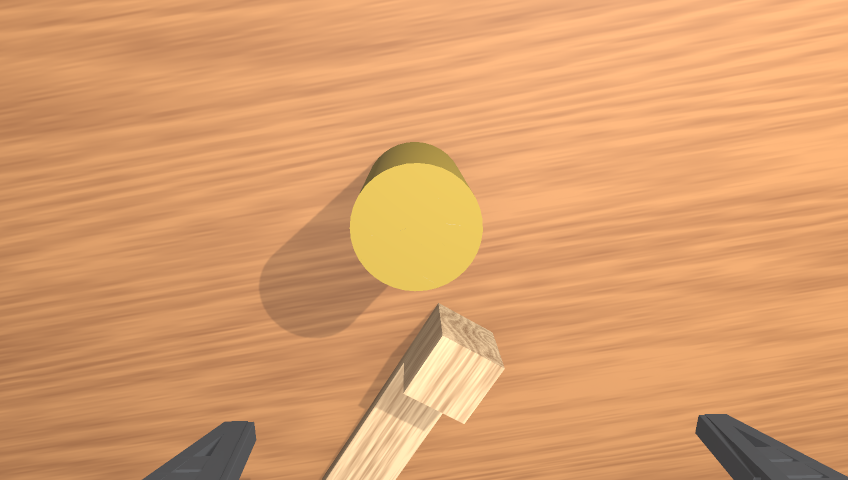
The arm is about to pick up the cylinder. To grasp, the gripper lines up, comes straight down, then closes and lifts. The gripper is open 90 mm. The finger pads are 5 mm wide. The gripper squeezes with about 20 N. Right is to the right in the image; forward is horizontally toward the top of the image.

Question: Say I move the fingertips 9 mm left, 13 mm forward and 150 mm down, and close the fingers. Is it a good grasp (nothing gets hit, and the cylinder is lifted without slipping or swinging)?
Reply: Yes.

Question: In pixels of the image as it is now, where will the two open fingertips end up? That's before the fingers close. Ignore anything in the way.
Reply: (328, 202) and (513, 201)
